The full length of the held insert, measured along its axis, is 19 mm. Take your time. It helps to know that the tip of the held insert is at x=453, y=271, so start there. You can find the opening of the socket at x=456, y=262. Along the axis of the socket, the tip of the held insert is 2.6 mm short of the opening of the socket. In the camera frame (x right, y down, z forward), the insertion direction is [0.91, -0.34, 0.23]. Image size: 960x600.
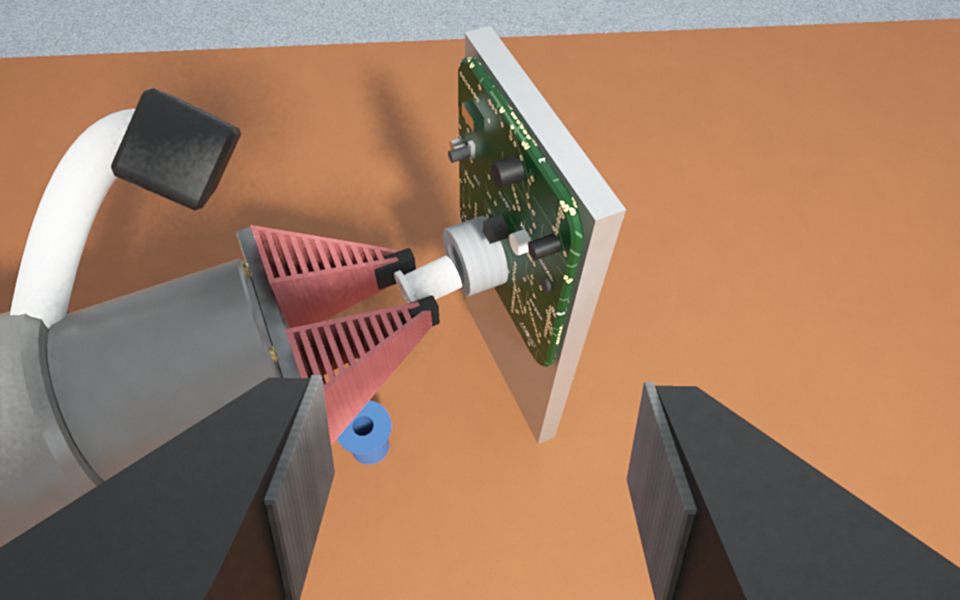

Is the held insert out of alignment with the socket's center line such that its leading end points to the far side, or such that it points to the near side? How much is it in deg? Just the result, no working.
Near side, 1.6 degrees
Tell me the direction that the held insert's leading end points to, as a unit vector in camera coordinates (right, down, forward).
[0.88, -0.44, 0.20]
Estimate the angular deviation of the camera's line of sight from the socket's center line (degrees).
77.3 degrees
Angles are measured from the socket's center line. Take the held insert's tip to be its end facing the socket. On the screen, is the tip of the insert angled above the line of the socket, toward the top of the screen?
Yes
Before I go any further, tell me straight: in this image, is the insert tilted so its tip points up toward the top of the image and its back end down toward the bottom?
Yes
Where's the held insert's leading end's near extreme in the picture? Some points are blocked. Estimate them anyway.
x=456, y=270
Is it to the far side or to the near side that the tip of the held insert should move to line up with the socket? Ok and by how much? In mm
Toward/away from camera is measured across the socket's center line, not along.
Far side, 2 mm
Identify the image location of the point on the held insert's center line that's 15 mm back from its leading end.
x=415, y=289
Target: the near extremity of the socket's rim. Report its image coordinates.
x=460, y=261
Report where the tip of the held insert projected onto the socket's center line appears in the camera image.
x=449, y=264
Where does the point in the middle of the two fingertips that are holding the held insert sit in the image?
x=424, y=285
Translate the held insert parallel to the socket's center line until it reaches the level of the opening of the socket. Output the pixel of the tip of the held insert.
x=459, y=269
